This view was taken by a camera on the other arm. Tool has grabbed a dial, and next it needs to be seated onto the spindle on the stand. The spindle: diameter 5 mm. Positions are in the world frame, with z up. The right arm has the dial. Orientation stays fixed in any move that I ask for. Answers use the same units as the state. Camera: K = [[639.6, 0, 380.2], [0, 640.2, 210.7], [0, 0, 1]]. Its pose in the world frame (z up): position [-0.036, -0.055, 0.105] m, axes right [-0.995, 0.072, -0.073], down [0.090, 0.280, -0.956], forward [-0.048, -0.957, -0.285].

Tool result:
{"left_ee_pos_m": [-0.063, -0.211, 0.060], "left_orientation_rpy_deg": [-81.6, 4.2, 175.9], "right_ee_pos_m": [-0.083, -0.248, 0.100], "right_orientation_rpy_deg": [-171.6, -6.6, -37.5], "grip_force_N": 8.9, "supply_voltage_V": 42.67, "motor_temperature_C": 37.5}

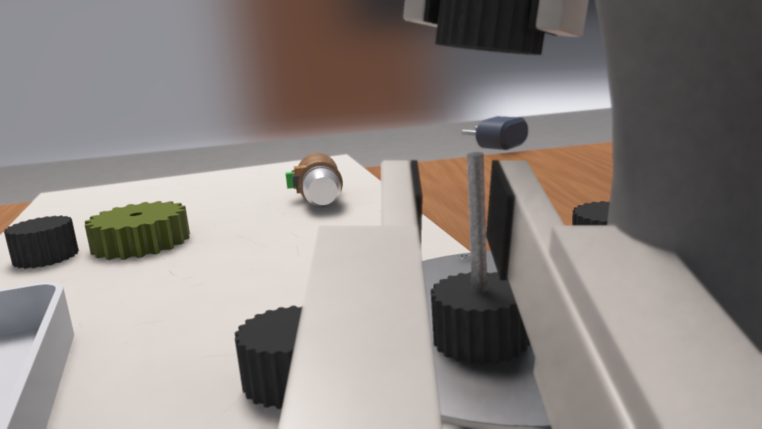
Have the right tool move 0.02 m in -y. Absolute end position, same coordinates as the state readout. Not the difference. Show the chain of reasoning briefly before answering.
Now at [-0.083, -0.248, 0.100]
Move by [0.000, -0.020, 0.000]
x: -0.083 + 0.000 = -0.083
y: -0.248 - 0.020 = -0.268
z: 0.100 + 0.000 = 0.100
Final answer: [-0.083, -0.268, 0.100]
